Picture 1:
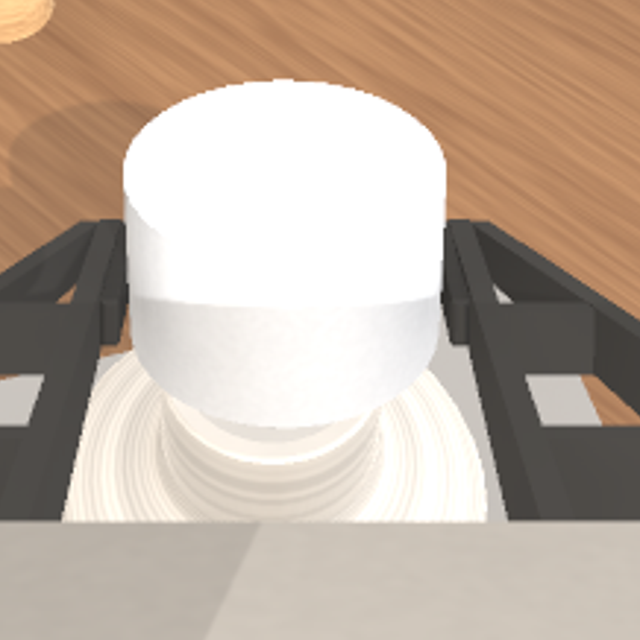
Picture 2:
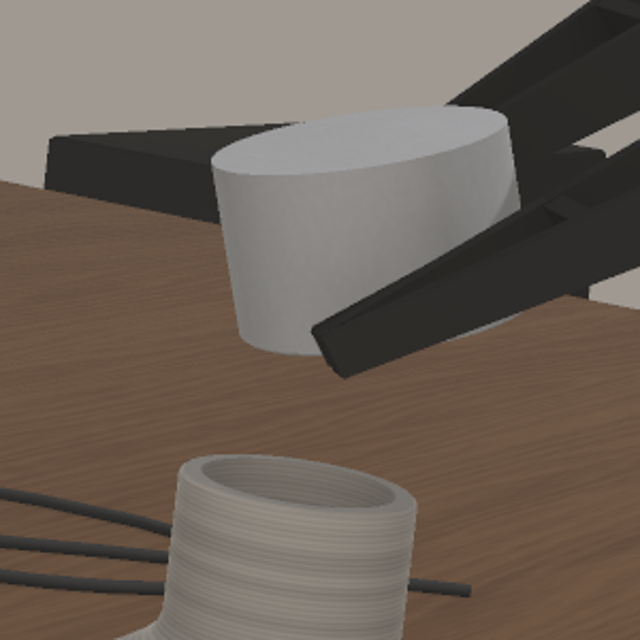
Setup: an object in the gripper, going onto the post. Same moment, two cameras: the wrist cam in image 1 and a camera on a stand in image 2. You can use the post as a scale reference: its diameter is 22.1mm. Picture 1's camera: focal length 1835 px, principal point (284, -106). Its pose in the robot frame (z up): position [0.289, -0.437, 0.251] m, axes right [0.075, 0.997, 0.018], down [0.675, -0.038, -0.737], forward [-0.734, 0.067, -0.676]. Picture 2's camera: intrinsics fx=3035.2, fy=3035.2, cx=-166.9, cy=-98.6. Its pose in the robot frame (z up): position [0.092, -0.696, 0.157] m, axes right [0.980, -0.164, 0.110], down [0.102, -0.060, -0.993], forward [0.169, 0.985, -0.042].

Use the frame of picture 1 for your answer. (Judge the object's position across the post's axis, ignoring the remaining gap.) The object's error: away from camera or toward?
Toward the camera.
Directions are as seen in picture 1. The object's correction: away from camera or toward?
Away from the camera.
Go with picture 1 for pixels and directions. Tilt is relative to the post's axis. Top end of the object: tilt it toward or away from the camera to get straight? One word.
toward
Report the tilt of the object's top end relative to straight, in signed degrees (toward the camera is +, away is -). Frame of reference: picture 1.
-16°
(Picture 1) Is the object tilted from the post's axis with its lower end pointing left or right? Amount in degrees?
1° right
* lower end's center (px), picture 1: (284, 322)
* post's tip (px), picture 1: (272, 360)
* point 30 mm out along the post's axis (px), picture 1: (276, 166)
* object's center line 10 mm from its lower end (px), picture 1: (284, 231)
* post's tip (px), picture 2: (298, 482)
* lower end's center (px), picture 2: (385, 315)
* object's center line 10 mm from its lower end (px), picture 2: (369, 211)
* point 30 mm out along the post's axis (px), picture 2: (335, 163)
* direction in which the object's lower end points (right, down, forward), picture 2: [0.17, 0.98, 0.08]
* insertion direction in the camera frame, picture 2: [-0.11, 0.99, 0.04]
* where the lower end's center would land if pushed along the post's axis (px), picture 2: (365, 486)
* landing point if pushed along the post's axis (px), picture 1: (281, 420)
